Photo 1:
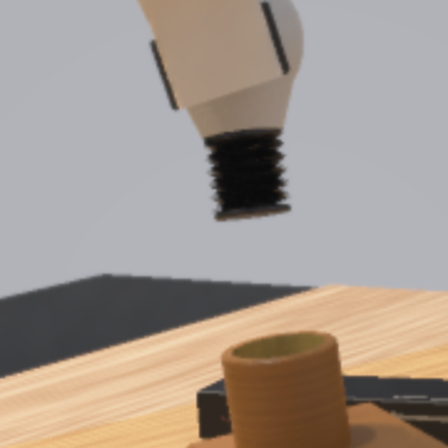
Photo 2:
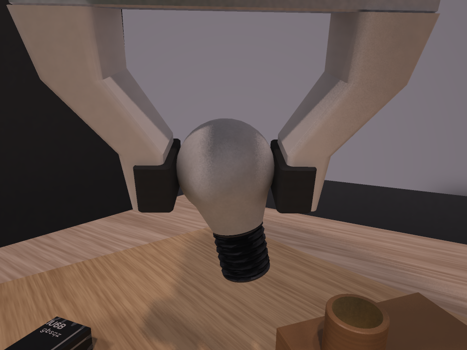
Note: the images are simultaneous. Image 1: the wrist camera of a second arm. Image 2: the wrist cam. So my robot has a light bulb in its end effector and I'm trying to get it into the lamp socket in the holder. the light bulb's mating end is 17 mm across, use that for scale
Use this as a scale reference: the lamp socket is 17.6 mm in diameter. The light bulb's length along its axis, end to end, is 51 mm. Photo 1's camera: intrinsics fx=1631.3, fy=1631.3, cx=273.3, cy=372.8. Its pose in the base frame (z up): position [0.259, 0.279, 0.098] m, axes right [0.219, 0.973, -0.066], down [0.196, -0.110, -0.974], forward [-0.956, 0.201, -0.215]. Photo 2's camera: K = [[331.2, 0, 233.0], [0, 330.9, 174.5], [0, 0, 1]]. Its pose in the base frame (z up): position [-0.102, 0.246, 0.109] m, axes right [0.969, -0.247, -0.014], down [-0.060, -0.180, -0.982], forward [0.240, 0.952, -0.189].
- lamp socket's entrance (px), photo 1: (278, 345)
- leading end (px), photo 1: (253, 215)
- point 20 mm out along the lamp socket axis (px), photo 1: (262, 240)
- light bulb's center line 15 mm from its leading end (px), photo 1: (243, 143)
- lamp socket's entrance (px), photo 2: (356, 311)
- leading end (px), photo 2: (246, 269)
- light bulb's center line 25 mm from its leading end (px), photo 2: (232, 200)
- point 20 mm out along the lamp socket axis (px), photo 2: (363, 262)
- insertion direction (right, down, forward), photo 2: [-0.01, 0.96, 0.26]
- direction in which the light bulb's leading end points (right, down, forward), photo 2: [0.19, 0.95, 0.25]
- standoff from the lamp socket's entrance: 18.8 mm
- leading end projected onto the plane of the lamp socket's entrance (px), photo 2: (245, 316)
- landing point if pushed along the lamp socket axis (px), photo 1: (266, 304)
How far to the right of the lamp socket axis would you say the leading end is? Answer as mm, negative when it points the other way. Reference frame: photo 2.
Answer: -38.7
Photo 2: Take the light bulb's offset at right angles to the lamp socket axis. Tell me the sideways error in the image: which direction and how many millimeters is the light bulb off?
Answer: Left, 38.7 mm
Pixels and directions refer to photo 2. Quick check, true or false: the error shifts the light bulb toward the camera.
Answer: True
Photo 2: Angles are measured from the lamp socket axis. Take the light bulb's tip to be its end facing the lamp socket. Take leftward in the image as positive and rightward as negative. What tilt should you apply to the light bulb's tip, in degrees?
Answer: 12°
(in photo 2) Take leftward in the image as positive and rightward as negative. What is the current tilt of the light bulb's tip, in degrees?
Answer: -12°
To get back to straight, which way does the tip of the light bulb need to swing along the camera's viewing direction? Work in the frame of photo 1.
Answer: Away from the camera
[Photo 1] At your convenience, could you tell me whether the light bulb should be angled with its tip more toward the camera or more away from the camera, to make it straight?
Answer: Away
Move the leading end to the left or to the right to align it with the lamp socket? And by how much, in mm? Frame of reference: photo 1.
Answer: right, 1.2 mm
